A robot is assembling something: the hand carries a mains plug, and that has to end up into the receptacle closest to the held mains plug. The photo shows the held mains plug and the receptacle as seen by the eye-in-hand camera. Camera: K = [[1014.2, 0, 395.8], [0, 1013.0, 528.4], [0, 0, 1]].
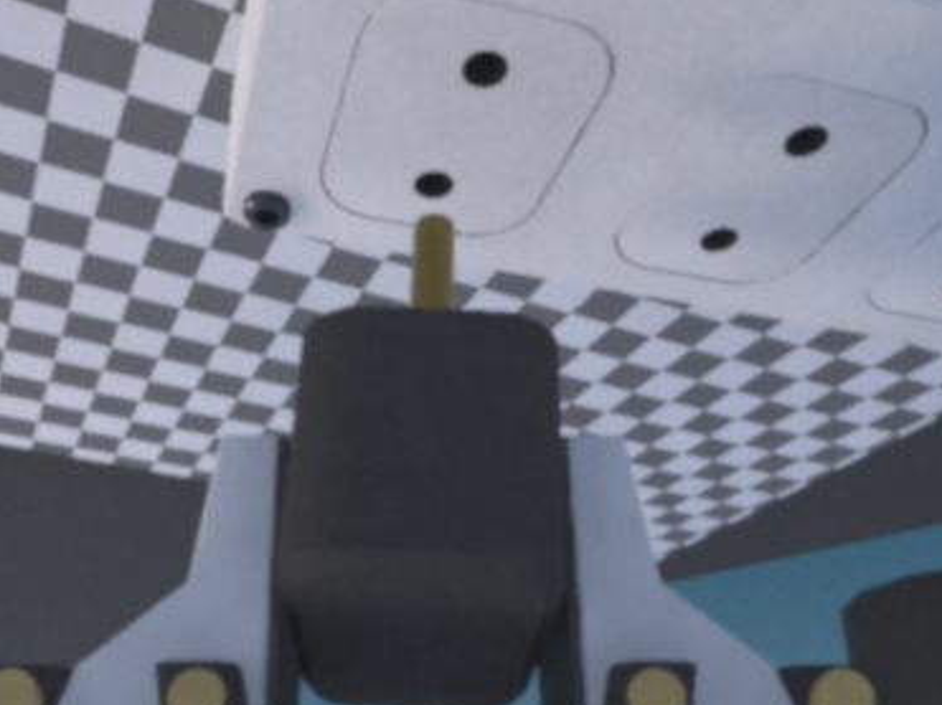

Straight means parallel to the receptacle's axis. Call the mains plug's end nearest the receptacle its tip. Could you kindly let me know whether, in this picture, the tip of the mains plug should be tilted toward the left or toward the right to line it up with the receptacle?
The tip should be tilted toward the left.
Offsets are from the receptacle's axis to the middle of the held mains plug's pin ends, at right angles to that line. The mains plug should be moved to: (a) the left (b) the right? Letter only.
b
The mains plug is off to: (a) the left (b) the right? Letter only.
a
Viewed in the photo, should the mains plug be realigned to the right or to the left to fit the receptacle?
Right
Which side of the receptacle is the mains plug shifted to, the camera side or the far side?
The far side, 2.5 mm.
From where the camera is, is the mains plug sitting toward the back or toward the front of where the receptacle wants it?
back
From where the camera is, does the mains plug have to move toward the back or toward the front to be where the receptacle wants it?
front
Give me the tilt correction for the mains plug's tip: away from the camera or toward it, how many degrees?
Toward the camera, 5°
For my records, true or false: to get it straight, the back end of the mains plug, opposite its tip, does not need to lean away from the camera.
False
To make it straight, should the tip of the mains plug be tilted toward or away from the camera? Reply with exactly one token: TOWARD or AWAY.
TOWARD
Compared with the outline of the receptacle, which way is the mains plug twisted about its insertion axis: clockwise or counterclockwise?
It's twisted counterclockwise.
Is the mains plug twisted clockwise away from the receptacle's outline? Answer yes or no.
No
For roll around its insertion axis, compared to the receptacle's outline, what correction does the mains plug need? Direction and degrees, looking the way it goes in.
Clockwise 15°
